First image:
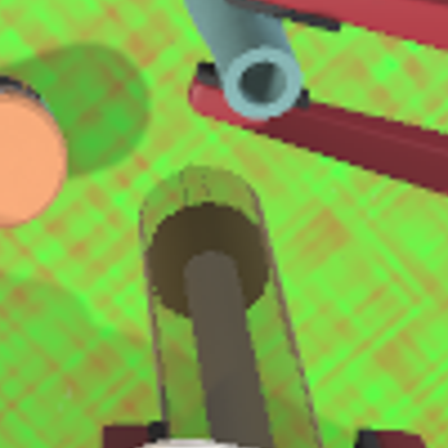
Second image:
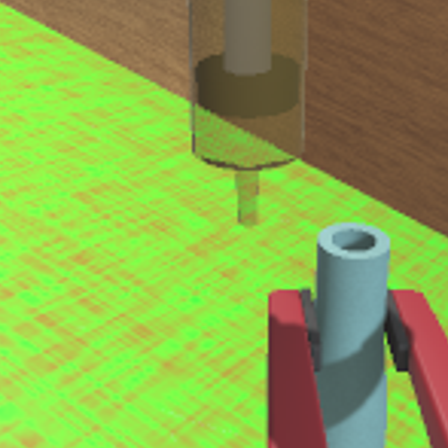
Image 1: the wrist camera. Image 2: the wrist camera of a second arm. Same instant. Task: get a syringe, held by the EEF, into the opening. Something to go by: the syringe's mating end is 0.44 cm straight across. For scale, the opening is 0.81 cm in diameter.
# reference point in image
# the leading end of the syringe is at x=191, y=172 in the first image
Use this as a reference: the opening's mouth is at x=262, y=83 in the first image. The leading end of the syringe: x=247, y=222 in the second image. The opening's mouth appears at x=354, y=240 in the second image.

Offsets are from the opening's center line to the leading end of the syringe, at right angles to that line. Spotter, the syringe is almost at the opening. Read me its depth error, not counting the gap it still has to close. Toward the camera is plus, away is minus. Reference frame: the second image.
-4.2 mm
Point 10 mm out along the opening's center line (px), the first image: x=272, y=111
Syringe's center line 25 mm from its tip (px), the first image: x=206, y=253
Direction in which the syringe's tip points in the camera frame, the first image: [-0.01, -0.50, 0.87]
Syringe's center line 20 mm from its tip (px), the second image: x=247, y=123
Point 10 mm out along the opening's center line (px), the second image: x=357, y=190
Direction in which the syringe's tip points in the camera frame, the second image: [0.02, 0.92, 0.39]
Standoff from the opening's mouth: 0.2 mm
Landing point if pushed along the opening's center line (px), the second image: x=247, y=223
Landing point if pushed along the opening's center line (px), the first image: x=191, y=172
